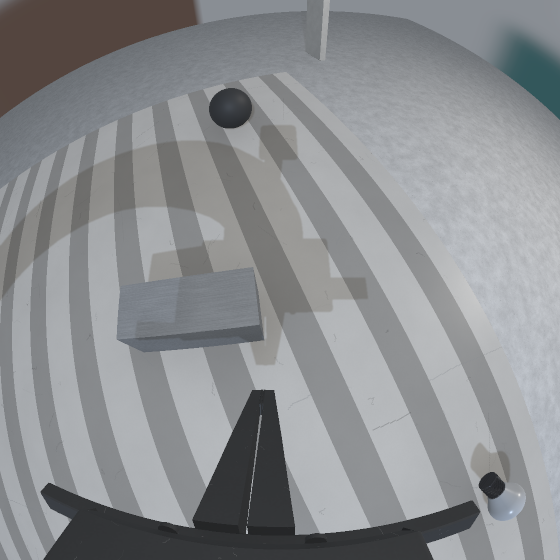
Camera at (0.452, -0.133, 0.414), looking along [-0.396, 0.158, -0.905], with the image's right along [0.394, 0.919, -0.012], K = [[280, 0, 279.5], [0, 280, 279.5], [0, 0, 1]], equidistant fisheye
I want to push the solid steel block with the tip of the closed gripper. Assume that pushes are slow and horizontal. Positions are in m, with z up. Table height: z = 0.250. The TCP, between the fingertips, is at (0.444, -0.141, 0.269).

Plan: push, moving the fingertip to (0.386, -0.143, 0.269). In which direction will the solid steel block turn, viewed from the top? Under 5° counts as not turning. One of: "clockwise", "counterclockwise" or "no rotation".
counterclockwise
